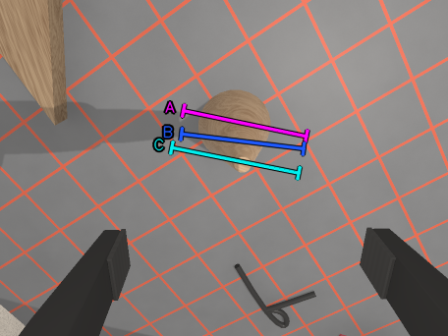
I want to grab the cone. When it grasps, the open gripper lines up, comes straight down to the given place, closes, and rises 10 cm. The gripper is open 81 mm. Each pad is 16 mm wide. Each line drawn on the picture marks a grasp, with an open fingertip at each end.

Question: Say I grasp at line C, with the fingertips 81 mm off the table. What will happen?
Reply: It's held firmly, and lifts cleanly.
